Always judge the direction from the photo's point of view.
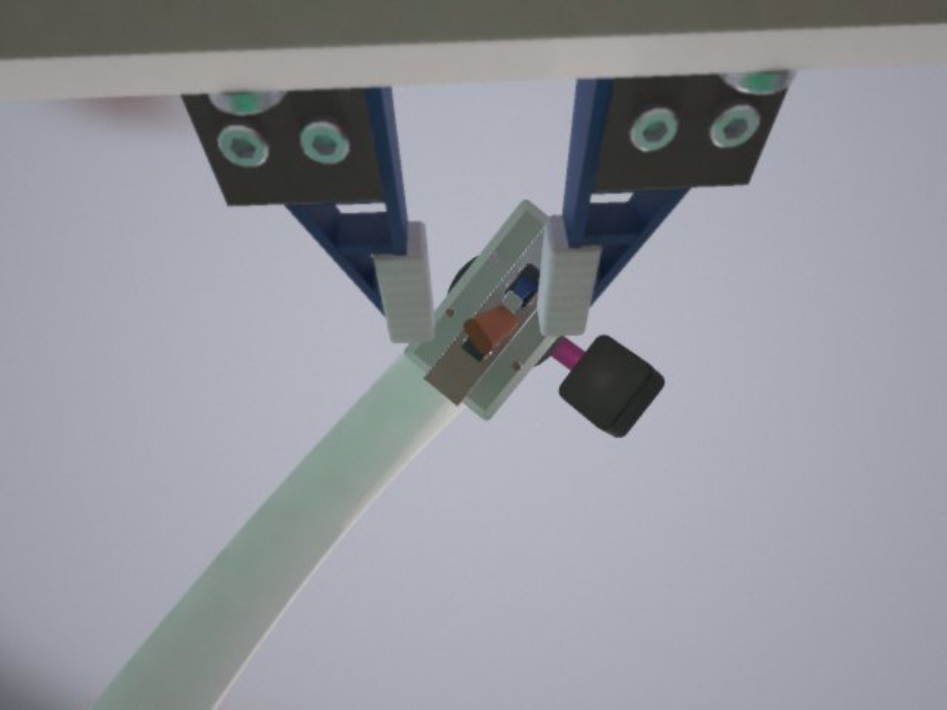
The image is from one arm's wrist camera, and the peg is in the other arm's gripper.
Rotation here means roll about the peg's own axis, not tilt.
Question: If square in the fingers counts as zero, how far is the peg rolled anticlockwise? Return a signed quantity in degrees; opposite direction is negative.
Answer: -17
